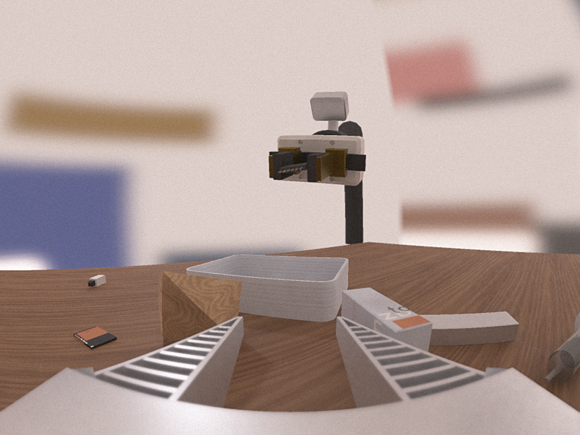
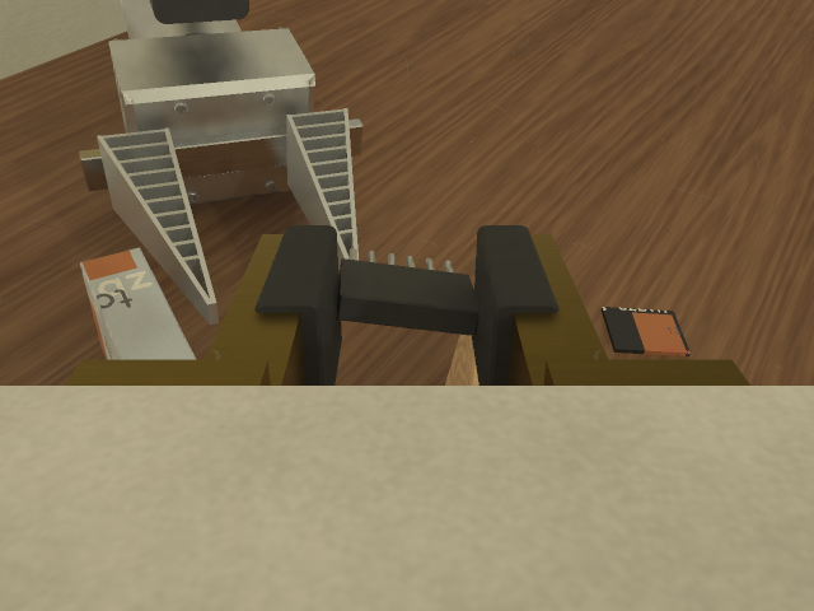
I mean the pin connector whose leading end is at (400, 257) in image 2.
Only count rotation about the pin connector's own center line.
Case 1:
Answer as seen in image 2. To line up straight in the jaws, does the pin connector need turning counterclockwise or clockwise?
counterclockwise
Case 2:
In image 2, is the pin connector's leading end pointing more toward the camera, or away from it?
away
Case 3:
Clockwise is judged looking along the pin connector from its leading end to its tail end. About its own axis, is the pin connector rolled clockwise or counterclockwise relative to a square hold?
counterclockwise
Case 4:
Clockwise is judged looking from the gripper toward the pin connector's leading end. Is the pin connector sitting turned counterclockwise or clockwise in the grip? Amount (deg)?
clockwise, 9.6 degrees
